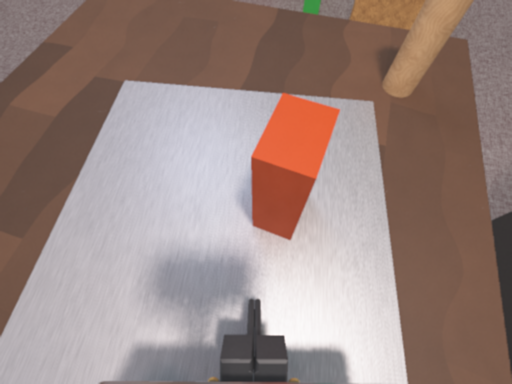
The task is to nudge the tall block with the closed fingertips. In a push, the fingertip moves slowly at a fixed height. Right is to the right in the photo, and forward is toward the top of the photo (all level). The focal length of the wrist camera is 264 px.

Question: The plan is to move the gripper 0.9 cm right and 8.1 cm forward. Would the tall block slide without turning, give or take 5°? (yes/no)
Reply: no

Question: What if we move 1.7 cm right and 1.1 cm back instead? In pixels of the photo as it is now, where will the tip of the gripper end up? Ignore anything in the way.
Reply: (280, 333)

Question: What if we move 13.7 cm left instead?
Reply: (45, 314)

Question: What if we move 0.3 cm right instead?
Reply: (259, 314)

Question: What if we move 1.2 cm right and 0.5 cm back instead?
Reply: (272, 324)

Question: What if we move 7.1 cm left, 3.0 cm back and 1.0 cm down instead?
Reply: (142, 367)
